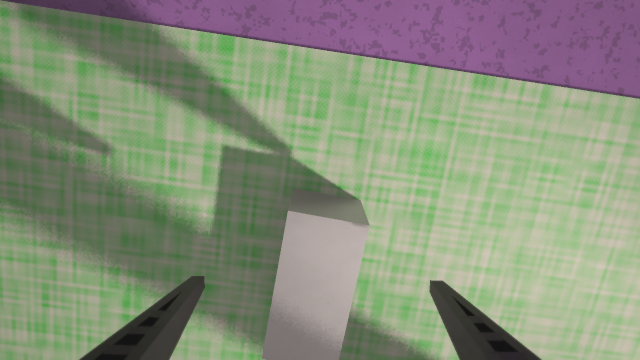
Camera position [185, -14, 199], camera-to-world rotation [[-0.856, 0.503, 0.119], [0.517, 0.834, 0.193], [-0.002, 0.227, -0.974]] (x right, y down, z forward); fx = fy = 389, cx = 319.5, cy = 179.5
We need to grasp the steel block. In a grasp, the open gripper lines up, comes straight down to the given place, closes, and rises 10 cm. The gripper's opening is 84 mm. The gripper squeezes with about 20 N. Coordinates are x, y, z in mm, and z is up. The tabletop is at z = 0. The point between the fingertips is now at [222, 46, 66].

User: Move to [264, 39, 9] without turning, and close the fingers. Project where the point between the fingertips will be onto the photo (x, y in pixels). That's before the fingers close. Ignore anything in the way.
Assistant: [242, 257]

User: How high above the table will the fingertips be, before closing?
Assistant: 9 mm

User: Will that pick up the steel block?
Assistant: No
